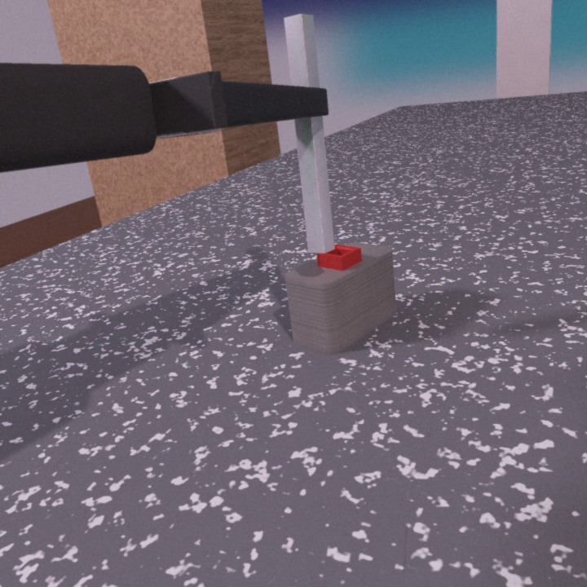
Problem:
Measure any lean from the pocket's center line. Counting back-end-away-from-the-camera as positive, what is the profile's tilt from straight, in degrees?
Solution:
6 degrees
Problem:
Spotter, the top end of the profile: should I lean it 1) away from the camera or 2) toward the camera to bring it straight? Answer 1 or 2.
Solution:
2
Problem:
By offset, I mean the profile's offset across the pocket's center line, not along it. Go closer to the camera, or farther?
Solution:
Farther.
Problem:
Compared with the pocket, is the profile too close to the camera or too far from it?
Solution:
Too close
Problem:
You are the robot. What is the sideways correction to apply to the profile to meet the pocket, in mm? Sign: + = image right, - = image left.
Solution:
+8.9 mm
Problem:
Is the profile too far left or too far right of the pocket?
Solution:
left
